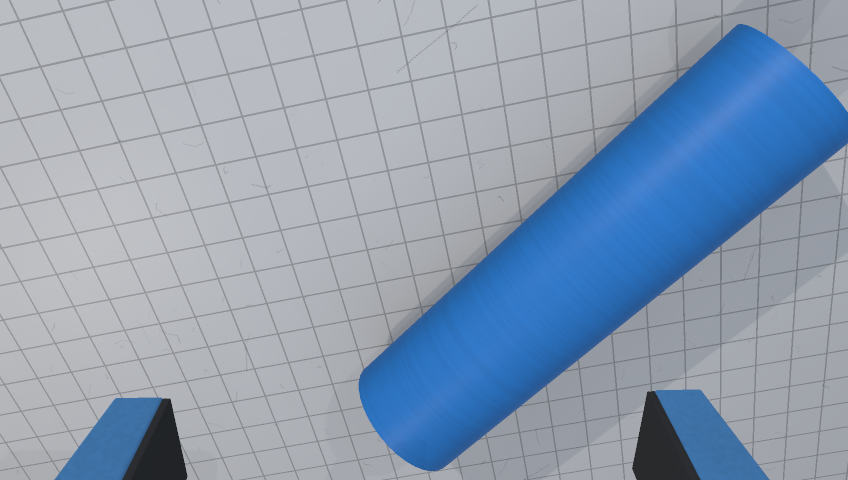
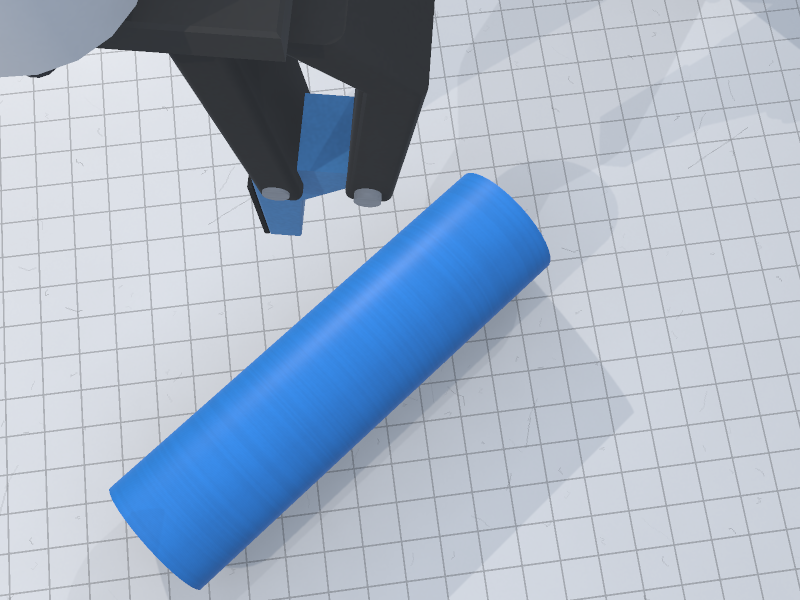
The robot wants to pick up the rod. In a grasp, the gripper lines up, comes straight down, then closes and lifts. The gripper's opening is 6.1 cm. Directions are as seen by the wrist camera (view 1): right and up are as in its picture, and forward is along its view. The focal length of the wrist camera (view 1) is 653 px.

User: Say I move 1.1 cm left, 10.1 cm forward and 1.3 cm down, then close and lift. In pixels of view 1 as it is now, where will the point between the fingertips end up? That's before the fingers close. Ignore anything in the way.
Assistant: [379, 374]

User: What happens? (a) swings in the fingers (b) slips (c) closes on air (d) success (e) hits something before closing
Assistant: e

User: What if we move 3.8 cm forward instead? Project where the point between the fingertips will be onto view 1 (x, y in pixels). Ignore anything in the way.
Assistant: [415, 375]

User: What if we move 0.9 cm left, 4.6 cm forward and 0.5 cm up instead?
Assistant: [372, 341]

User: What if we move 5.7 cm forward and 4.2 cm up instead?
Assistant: [416, 168]

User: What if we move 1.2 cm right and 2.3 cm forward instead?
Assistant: [483, 393]

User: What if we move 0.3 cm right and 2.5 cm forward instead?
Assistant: [432, 390]
